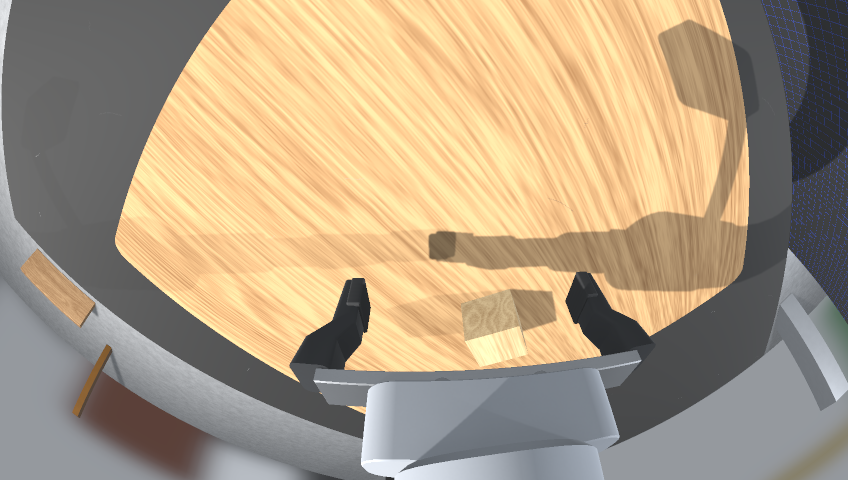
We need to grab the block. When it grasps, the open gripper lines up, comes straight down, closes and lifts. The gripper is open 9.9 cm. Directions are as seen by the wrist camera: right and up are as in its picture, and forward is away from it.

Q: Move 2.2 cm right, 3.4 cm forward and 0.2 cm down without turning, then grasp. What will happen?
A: The fingers miss it, and close on air.

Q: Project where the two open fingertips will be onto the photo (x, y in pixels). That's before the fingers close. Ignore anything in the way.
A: [415, 288] and [576, 281]

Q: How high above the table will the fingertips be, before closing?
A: 1.5 cm

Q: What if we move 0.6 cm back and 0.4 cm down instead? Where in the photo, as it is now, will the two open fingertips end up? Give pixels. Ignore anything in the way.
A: [365, 304] and [575, 297]

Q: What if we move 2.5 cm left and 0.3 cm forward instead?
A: [319, 290] and [522, 287]

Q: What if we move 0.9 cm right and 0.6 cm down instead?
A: [387, 306] and [584, 297]

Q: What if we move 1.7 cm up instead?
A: [367, 258] and [571, 253]
